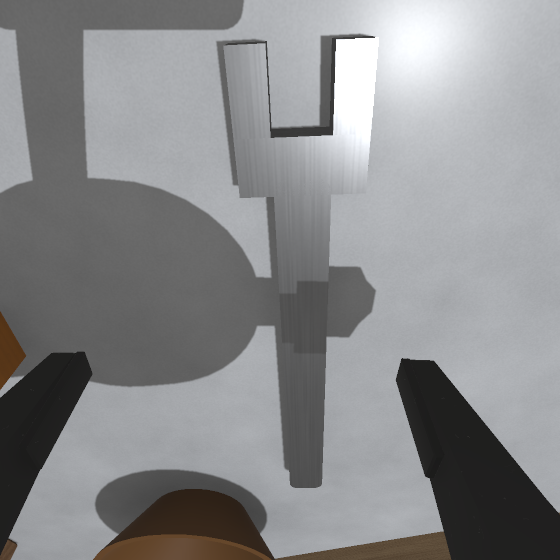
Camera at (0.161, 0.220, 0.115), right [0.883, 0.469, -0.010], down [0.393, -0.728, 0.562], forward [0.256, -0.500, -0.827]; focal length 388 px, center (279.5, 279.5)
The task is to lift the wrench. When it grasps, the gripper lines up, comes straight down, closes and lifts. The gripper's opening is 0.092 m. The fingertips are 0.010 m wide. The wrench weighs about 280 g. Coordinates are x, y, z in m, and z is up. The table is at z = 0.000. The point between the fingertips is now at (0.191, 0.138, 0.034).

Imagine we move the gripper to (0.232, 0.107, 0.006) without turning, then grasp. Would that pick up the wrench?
Yes

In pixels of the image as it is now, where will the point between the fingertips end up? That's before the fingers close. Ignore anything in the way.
(304, 395)

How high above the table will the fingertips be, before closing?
0.006 m
